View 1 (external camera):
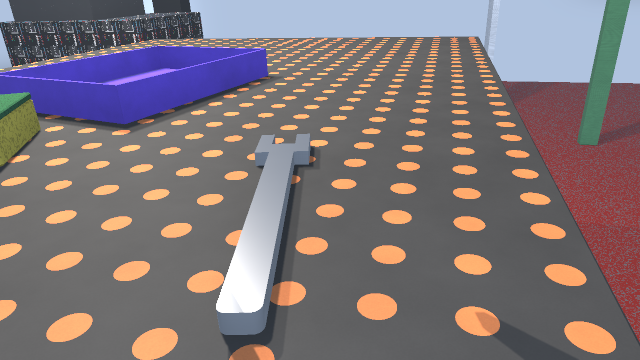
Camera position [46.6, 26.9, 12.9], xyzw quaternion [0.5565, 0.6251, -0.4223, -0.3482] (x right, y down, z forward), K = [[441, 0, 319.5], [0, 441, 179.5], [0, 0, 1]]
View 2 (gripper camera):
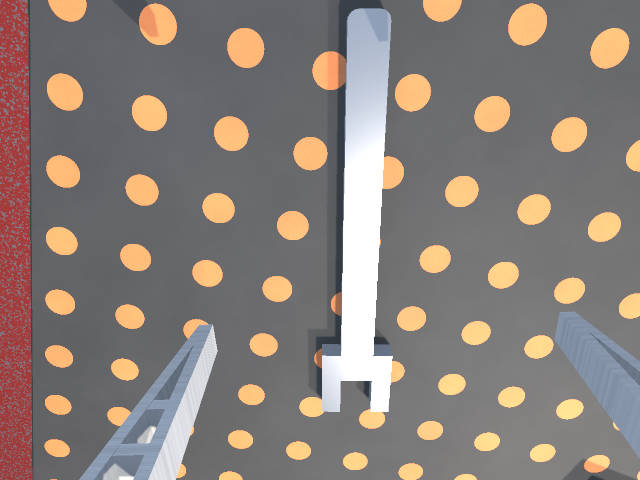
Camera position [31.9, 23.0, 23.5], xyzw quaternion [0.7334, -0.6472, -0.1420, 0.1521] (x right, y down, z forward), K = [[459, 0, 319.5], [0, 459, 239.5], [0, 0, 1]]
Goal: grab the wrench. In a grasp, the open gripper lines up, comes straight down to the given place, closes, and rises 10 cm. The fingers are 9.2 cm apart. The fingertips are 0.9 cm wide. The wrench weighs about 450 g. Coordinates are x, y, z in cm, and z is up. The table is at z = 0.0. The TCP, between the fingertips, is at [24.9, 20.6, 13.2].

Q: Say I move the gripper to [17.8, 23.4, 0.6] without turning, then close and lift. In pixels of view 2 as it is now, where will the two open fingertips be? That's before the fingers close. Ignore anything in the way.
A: [210, 302] and [368, 296]

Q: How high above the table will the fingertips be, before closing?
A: 0.6 cm

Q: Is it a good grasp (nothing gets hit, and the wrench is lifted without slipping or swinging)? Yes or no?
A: No
